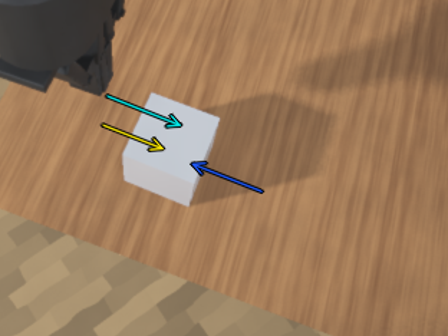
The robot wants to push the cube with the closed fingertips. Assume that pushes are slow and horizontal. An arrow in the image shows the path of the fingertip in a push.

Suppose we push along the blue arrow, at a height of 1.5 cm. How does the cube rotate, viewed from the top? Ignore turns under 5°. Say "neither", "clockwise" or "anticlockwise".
neither
